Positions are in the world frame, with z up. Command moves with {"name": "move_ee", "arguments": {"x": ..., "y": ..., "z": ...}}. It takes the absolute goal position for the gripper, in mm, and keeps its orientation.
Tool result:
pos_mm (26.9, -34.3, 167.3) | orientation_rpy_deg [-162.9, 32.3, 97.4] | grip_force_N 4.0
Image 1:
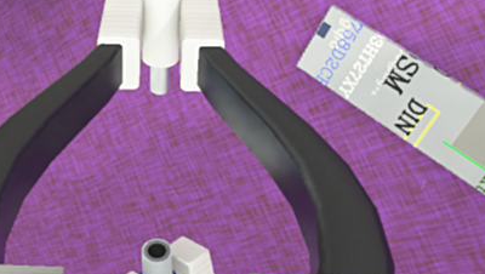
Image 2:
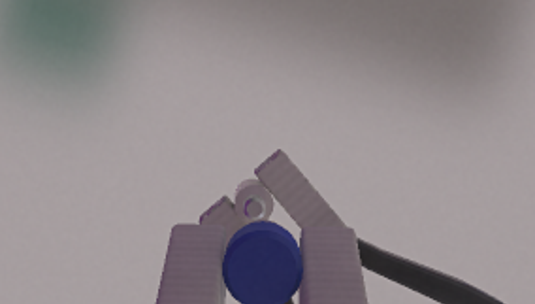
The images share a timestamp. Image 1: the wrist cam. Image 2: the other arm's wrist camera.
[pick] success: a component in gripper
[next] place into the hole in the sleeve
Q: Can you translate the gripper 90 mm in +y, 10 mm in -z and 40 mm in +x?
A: {"name": "move_ee", "arguments": {"x": 66.9, "y": 55.7, "z": 157.3}}
